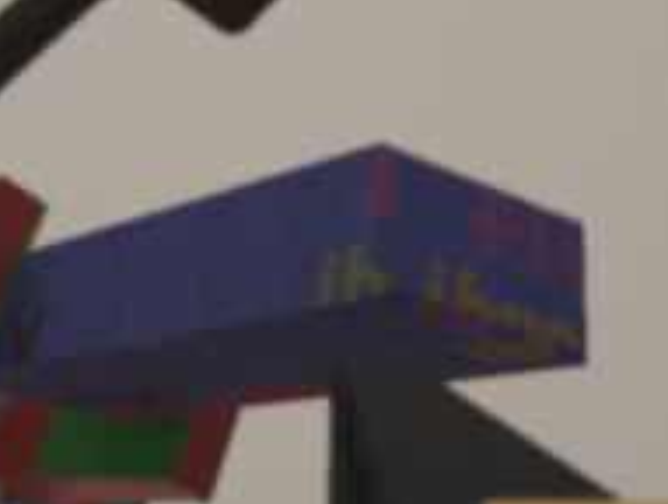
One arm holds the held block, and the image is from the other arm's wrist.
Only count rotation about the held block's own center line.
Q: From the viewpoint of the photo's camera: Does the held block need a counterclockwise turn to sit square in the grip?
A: No

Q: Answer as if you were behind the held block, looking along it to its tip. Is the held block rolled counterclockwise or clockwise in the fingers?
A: Clockwise
